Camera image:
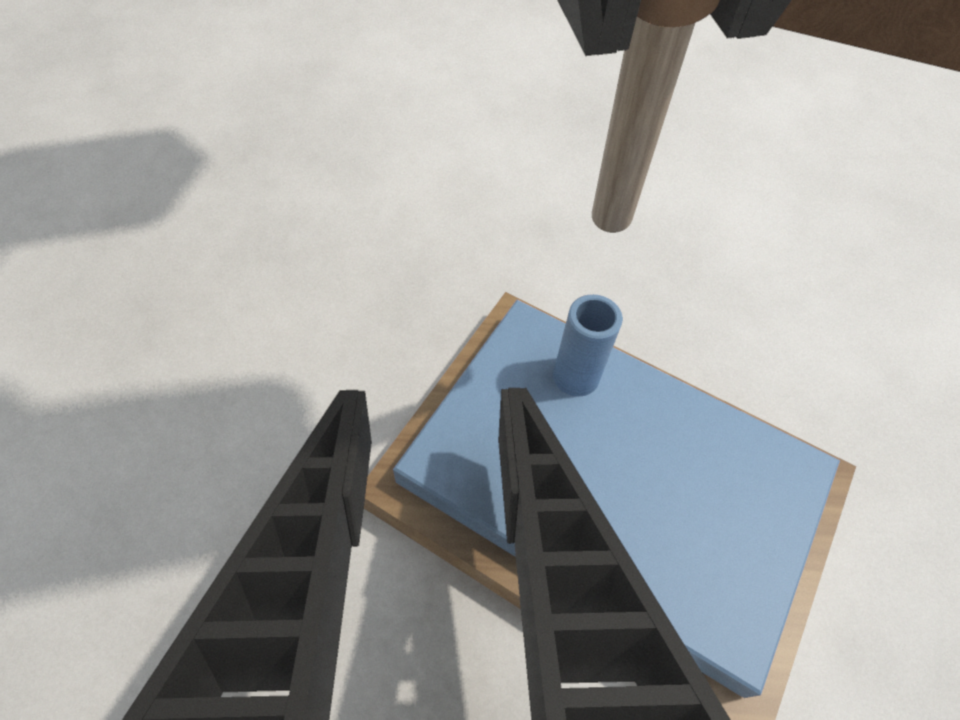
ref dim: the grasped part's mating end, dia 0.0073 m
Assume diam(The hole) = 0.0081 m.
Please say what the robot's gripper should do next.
Tilt the grasped part's rear end 13° away from the camera, pivoting on its lower end. Shift the grasped part 2.6 mm right and 4.1 mm towards the camera. Then slide it straight in.
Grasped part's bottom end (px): (612, 214)
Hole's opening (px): (596, 314)
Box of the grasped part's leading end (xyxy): [591, 196, 633, 232]
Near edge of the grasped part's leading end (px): (606, 232)
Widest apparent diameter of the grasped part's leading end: 42 px
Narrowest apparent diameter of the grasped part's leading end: 36 px
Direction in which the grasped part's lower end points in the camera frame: [0.07, 0.32, 0.94]
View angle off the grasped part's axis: 33°
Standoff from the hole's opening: 23.8 mm
